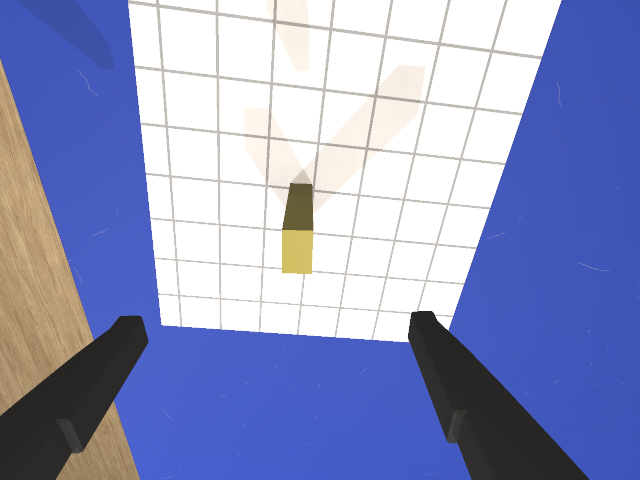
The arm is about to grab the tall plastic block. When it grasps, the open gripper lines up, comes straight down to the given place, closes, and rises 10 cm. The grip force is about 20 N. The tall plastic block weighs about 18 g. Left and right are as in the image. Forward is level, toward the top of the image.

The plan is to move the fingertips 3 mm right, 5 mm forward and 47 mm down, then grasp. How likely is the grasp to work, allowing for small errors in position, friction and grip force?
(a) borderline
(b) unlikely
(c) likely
b

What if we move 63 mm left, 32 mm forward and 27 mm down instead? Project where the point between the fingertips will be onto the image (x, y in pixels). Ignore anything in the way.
[90, 200]

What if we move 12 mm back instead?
[280, 356]

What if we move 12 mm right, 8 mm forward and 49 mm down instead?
[316, 235]

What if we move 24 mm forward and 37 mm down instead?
[283, 211]
